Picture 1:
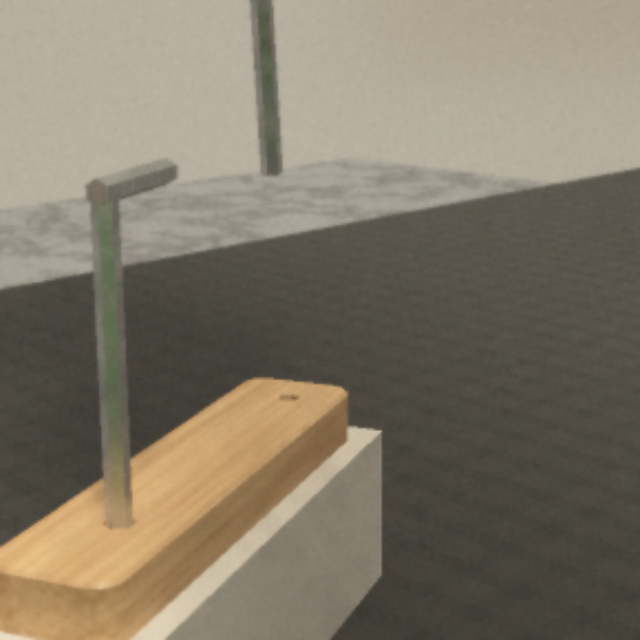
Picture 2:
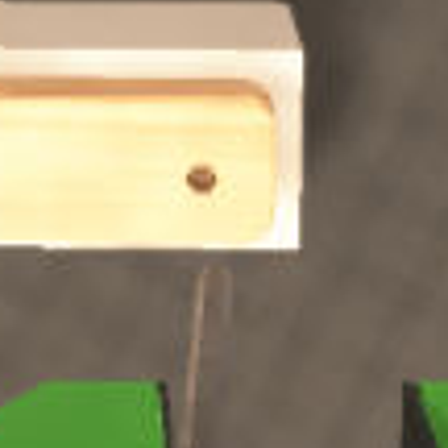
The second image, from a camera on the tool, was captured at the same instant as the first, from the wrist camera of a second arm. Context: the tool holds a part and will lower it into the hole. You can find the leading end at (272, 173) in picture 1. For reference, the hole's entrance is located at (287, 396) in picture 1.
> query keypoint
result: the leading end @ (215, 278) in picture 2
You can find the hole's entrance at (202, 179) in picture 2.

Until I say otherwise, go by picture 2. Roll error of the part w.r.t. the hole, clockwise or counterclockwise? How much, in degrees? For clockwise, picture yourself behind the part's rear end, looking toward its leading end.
Hard to tell from this view: probably between 18 deg clockwise and 17 deg counterclockwise. A closer look or another angle would help.
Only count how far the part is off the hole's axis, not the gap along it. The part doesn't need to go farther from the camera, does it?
Yes, it does.
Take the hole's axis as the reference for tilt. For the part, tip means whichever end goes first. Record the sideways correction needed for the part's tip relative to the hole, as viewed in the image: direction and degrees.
Left, 3°
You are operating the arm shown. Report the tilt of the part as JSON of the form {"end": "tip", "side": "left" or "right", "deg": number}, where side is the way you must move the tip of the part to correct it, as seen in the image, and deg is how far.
{"end": "tip", "side": "left", "deg": 3}
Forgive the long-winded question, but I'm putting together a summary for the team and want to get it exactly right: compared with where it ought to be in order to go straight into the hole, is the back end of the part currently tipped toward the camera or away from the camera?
Toward
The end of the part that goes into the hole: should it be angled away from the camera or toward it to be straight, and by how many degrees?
Toward the camera, 2°
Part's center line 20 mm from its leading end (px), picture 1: (263, 31)
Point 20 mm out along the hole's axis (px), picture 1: (285, 264)
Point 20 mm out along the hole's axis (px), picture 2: (206, 247)
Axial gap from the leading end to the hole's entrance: 3.3 cm
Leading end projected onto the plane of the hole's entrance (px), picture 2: (207, 161)
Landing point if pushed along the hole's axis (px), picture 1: (275, 394)
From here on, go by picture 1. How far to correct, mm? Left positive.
-2 mm
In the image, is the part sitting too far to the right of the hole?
No
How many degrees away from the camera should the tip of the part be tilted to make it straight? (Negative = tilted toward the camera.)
-2°
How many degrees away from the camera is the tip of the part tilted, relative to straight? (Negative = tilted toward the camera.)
2°
